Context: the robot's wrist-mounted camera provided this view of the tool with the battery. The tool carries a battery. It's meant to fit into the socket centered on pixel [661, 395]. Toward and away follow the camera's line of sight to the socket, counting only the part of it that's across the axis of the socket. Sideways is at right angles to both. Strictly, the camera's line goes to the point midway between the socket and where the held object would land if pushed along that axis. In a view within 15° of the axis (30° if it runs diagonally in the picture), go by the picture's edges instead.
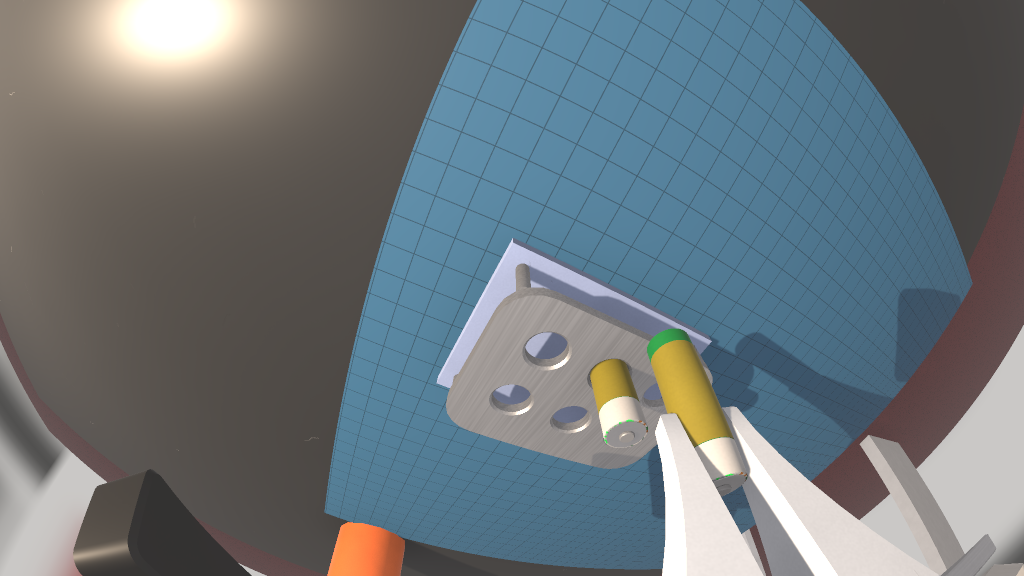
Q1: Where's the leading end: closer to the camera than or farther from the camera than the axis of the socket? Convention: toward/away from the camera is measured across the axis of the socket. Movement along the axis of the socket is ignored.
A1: closer
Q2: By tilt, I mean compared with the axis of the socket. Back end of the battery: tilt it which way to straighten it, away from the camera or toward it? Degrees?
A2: Toward the camera, 5°
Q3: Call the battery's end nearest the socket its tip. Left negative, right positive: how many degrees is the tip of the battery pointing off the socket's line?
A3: 3°
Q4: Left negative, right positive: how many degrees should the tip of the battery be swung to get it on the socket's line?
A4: -3°
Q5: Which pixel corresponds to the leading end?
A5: x=667, y=344
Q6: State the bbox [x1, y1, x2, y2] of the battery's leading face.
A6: [646, 327, 688, 360]
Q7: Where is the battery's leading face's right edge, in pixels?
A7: x=688, y=335
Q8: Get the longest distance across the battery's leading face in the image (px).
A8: 45 px
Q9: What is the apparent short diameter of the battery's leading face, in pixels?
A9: 29 px
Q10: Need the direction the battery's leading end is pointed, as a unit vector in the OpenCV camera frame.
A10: [0.00, -0.58, 0.81]
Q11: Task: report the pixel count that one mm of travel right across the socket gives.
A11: 2.5
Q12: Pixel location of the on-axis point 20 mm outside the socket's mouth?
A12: x=676, y=433
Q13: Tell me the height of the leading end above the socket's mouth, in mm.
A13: 11.6 mm
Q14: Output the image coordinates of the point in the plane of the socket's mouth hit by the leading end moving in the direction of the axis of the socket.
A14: x=657, y=323
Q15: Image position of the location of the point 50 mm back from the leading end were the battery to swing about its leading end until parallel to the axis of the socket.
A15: x=730, y=476
